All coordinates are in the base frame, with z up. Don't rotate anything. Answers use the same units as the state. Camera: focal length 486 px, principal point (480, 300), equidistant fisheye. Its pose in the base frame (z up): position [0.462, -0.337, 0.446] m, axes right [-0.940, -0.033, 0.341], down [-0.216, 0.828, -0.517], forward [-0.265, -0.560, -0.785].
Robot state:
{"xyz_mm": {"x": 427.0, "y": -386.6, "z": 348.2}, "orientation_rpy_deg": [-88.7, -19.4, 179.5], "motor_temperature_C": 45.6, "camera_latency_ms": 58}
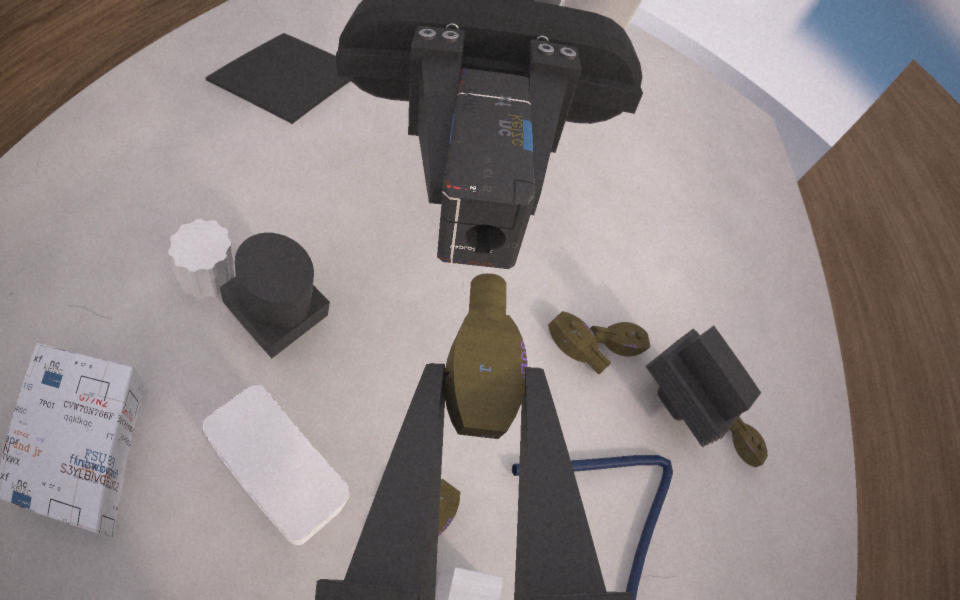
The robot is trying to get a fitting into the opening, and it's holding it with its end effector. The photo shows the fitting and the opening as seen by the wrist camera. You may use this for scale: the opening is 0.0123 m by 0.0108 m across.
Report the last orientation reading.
[-88.7, -19.4, 179.5]
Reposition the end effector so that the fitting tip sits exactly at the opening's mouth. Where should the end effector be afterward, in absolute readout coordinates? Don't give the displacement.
{"x": 429.0, "y": -400.2, "z": 349.9}
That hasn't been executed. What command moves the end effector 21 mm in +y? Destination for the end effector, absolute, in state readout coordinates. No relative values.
{"x": 427.0, "y": -365.6, "z": 348.2}
